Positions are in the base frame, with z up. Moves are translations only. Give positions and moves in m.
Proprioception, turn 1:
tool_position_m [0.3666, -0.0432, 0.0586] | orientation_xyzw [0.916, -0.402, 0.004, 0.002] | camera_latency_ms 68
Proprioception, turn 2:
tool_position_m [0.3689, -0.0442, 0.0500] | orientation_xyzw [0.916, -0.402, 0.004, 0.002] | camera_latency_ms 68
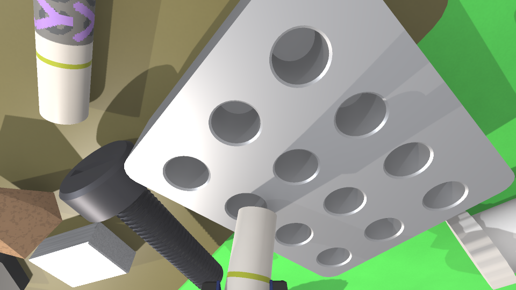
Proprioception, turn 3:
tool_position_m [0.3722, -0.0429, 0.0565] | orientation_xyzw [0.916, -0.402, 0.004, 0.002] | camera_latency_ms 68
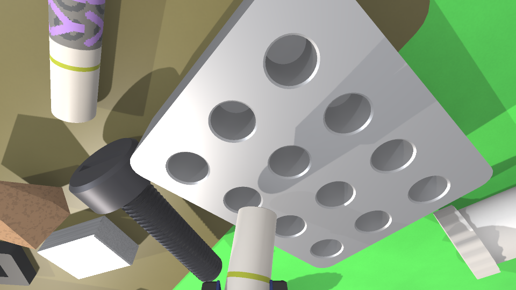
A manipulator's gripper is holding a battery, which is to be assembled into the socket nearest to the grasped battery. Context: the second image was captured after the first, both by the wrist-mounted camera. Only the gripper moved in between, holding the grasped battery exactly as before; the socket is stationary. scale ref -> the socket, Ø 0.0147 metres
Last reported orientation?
[0.916, -0.402, 0.004, 0.002]

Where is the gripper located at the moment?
[0.3722, -0.0429, 0.0565]
